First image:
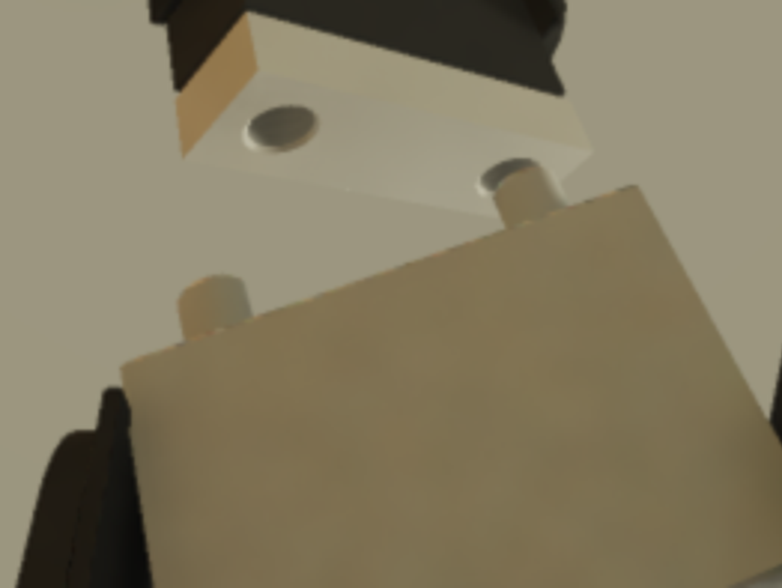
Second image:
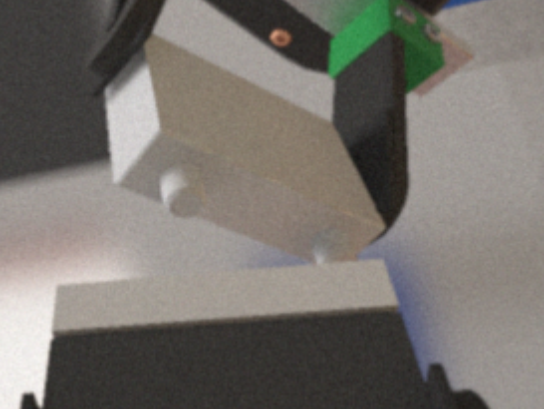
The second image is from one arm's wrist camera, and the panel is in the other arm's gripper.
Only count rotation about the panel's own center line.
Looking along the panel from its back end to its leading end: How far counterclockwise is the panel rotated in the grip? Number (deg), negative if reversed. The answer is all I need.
-1.9

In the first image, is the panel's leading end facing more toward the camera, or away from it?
away

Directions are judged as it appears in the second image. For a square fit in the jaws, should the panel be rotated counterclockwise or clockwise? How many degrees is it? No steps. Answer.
1.9 degrees clockwise
